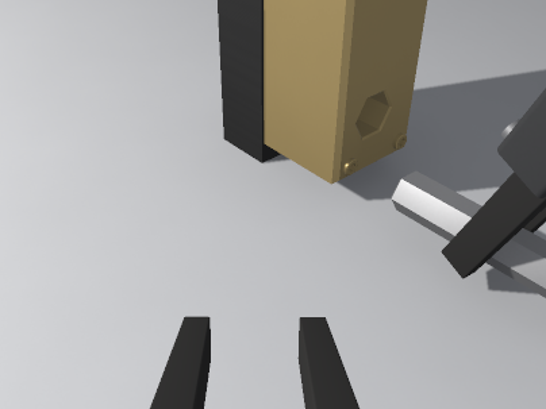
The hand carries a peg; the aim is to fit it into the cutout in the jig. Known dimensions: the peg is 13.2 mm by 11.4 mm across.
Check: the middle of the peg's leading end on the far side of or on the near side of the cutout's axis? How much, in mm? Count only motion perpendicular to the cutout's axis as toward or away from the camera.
Far side, 5.1 mm

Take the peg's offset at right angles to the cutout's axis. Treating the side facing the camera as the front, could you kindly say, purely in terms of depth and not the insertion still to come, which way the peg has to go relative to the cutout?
Toward the front

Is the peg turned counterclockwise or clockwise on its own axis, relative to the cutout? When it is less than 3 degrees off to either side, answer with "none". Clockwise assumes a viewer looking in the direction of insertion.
none

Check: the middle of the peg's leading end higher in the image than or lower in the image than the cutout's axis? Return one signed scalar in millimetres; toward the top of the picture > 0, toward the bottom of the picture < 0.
-15.2

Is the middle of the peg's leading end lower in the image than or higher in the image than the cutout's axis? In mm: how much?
Lower, 15.2 mm

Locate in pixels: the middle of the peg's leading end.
[404, 189]

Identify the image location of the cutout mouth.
[373, 115]

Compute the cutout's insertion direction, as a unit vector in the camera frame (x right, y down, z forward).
[-0.63, -0.52, 0.58]

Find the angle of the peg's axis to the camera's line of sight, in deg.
61 degrees

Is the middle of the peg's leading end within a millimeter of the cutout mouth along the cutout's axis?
No

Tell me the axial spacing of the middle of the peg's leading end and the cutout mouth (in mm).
19.5 mm

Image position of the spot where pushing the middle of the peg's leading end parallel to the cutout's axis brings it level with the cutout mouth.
[357, 163]
